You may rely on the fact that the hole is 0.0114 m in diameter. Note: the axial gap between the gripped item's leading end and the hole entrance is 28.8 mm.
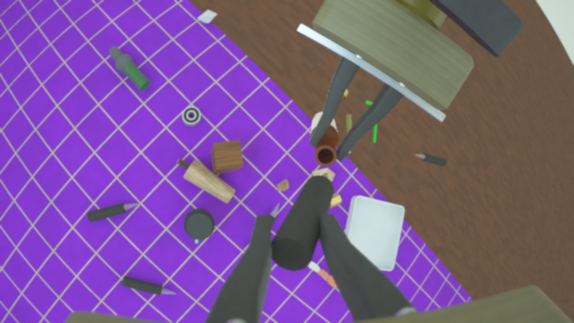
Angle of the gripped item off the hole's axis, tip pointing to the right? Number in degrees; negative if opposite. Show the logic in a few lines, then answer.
Tip at (326, 174)
50 mm back along its center line: (310, 209)
If it were straight, that would be at (327, 210)
The difference has a component of 17.3 px to the left
At about 2.12 px/mm, that's 17.3 / 2.12 = 8.2 mm
Its back end leans asin(8.2 / 50) = 9° that way, so its tip points to the right
So: 9
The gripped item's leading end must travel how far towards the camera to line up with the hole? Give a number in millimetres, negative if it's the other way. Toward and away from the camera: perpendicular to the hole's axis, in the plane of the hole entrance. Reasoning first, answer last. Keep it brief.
Tip at (326, 174), hole at (325, 156)
Gap along the axis ≈ 28.8 mm
Pushed straight in, it lands at (325, 160)
Its miss has a component of 4.2 px further from the camera
Scale that way ≈ 1.35 px/mm
Offset = 4.2 / 1.35 = 3.1 mm
So: 3.1
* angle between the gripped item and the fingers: 18 degrees
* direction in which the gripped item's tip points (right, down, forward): [0.26, -0.30, 0.92]
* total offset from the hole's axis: 3.1 mm
